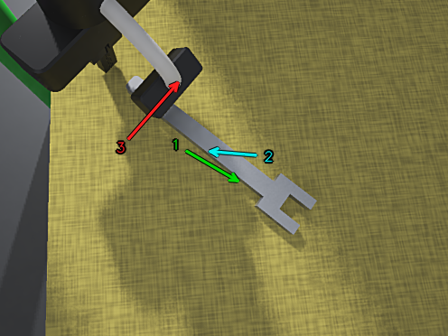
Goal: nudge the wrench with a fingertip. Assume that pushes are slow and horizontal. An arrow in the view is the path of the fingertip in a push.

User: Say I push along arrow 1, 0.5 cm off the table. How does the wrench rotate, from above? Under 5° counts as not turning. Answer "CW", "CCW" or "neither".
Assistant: neither
